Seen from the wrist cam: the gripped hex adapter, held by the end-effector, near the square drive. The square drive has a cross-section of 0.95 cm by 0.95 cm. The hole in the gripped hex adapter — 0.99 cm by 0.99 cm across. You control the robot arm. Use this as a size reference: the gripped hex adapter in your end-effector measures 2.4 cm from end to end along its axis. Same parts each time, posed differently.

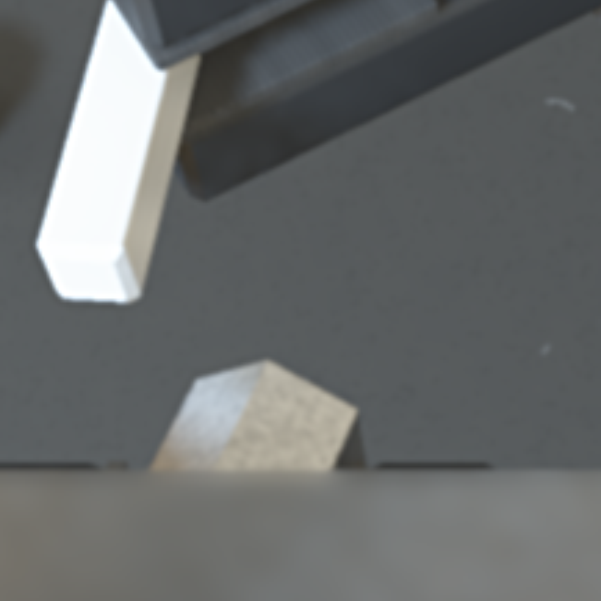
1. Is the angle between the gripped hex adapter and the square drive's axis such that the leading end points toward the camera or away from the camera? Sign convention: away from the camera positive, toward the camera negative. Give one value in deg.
5.8
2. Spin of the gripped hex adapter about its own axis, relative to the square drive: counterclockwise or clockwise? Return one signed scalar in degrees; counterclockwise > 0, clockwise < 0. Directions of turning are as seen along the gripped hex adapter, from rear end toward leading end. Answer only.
3.5
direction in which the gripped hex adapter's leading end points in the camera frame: [0.38, -0.76, 0.52]

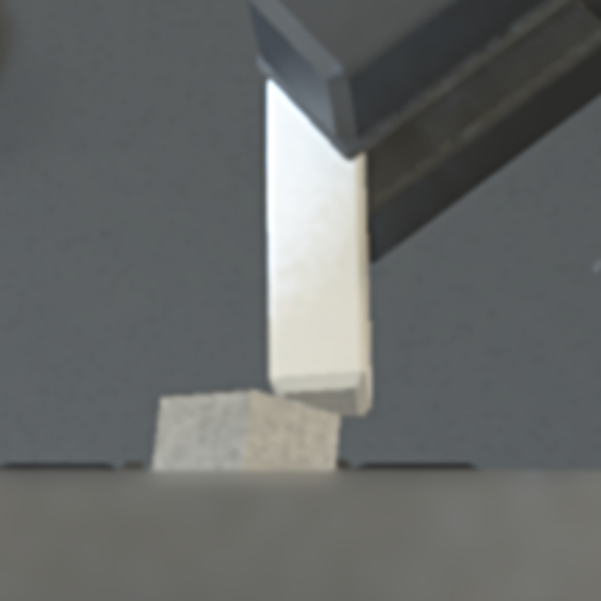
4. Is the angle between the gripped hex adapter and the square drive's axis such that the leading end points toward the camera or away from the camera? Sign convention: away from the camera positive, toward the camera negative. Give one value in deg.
-6.7
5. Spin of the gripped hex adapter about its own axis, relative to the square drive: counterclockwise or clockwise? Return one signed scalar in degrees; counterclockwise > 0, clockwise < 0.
-8.7
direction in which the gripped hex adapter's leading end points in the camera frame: [0.11, -0.97, 0.22]

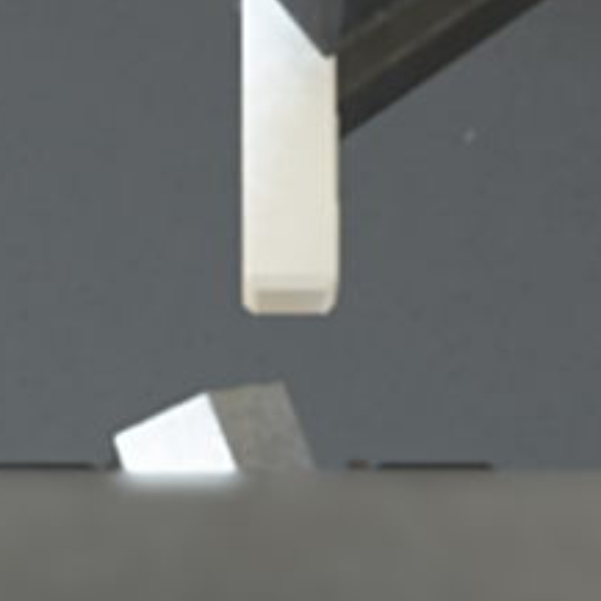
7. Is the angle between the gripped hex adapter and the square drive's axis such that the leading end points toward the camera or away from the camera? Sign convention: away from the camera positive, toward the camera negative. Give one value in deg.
-0.6
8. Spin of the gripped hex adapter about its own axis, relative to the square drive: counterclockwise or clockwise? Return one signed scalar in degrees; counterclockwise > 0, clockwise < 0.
-7.6
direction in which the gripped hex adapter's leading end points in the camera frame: [-0.34, -0.92, 0.21]

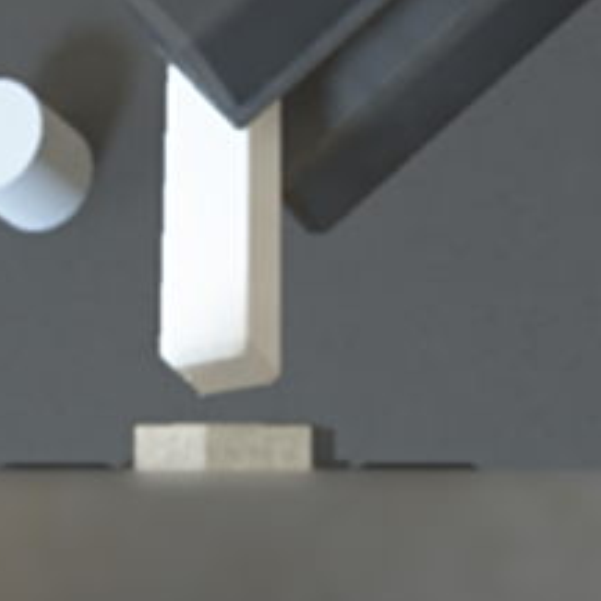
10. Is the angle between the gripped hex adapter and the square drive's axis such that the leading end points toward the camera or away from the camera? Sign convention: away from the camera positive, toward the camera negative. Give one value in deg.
-21.9
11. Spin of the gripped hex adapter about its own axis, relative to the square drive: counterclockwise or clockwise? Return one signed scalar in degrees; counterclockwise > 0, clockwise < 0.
-5.9
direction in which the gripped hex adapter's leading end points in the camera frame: [0.01, -1.00, -0.01]
